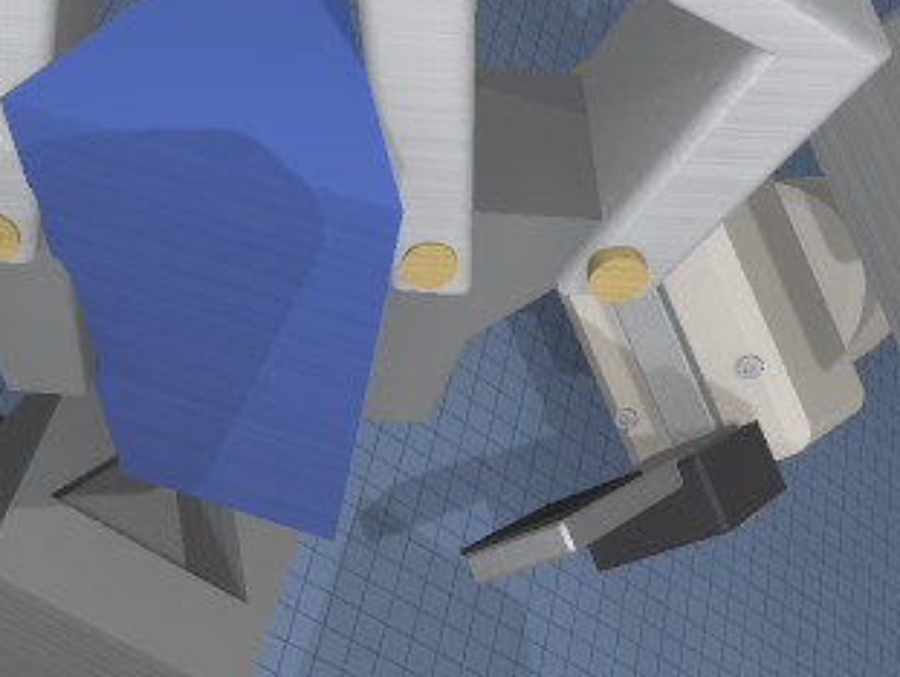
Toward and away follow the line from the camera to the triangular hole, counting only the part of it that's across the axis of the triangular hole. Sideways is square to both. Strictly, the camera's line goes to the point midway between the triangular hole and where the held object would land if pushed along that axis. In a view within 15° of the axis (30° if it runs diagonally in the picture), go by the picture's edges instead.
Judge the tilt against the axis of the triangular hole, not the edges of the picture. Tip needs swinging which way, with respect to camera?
Toward the camera.
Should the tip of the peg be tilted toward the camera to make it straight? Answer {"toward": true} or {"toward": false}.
{"toward": true}
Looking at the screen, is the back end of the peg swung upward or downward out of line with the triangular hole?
upward
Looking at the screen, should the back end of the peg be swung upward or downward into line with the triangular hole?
downward
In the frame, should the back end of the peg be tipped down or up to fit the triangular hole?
down
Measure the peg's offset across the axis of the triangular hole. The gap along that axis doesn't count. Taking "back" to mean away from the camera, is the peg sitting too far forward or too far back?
too far back
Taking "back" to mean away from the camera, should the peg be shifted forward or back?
forward
